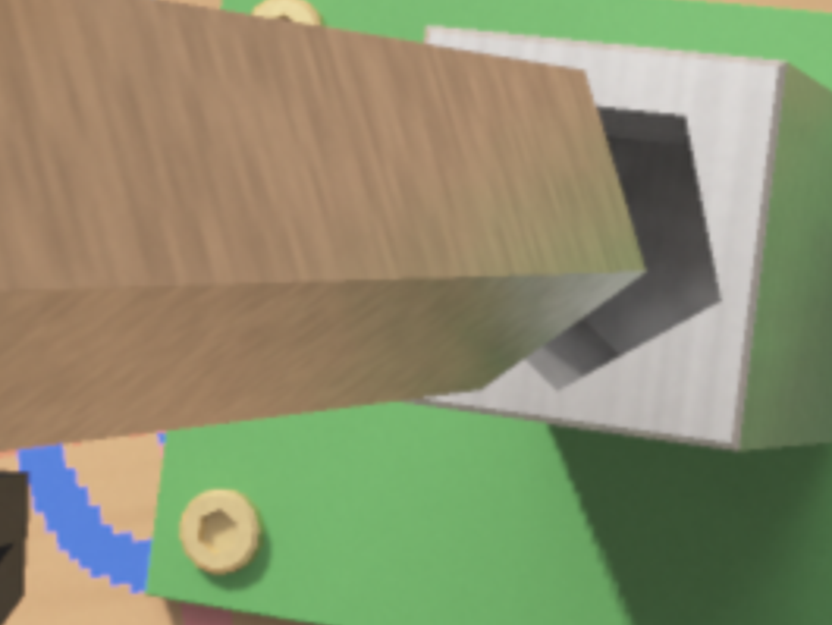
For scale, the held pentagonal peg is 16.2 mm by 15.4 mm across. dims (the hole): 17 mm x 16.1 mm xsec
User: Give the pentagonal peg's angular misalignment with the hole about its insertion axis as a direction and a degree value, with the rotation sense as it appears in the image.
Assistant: anticlockwise 6 deg
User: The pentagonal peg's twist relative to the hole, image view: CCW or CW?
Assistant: CCW
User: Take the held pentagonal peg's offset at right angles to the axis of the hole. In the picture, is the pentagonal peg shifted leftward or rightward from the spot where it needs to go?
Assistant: It's shifted rightward.
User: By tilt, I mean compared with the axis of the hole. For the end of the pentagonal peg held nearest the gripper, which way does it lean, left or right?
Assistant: left
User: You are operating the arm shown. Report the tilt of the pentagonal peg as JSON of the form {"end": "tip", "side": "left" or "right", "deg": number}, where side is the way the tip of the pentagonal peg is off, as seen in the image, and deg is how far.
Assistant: {"end": "tip", "side": "right", "deg": 5}
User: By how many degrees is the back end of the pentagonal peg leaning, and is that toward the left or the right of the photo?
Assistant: 5°, toward the left.
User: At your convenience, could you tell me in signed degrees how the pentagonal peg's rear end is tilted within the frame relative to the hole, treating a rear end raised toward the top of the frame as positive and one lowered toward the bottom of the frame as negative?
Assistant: -3°
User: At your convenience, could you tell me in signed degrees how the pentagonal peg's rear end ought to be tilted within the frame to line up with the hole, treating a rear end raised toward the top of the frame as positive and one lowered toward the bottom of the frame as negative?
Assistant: +3°
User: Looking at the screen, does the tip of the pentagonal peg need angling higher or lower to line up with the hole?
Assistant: Lower
